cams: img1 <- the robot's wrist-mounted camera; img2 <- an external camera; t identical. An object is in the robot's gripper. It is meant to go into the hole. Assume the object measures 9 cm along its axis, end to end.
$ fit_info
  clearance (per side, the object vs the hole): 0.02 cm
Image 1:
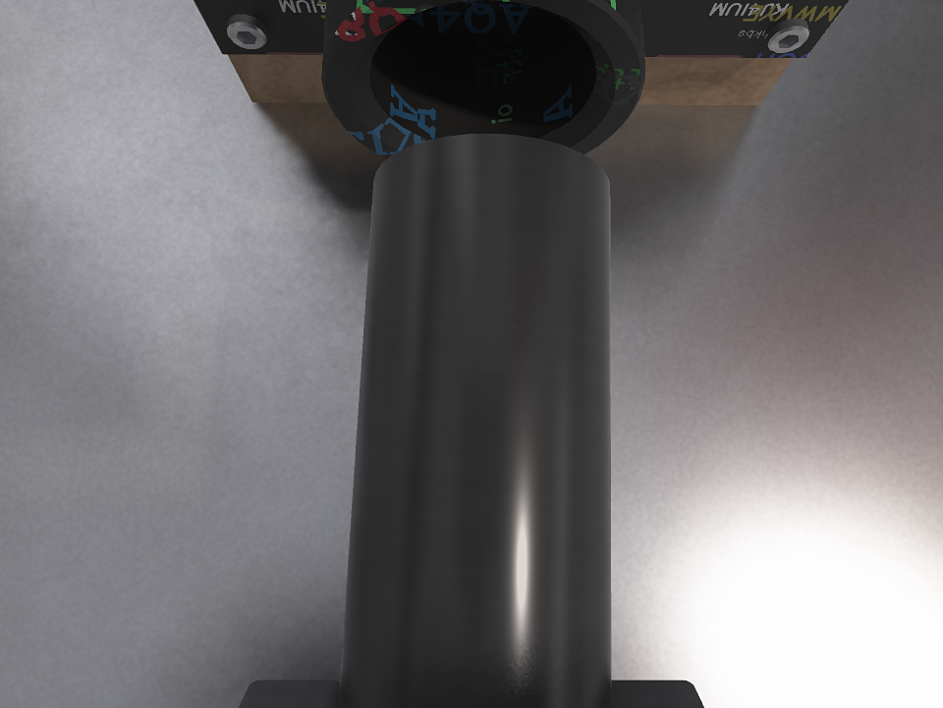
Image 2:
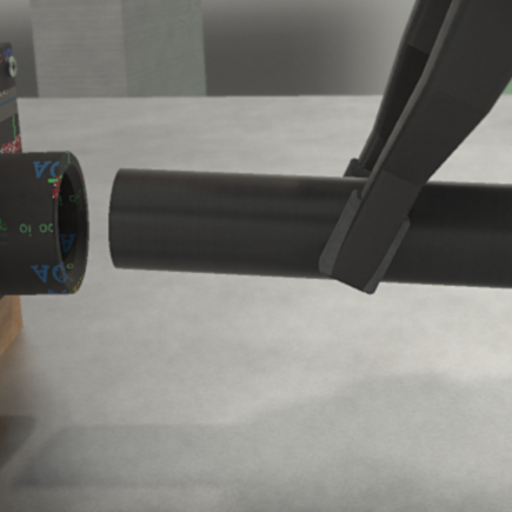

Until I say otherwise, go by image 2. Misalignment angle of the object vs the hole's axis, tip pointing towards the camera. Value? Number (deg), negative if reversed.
-1

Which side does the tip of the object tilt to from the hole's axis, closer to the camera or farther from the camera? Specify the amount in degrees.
1° farther

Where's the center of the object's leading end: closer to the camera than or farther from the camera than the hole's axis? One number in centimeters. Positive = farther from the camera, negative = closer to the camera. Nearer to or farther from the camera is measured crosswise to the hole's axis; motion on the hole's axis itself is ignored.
0.06

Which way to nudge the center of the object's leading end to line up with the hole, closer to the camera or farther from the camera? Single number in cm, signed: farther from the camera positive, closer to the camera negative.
-0.06

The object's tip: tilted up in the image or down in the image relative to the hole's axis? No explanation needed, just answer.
up
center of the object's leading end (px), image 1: (491, 194)
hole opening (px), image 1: (482, 101)
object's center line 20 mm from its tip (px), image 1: (484, 407)
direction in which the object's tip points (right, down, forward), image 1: [0.04, -0.98, 0.17]
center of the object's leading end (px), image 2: (120, 218)
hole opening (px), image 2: (73, 222)
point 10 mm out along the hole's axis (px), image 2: (118, 221)
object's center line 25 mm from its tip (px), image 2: (235, 223)
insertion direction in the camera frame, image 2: [-1.00, 0.02, 0.10]
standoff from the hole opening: 1.02 cm
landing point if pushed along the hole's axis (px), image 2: (73, 219)
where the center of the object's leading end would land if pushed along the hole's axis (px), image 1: (490, 98)
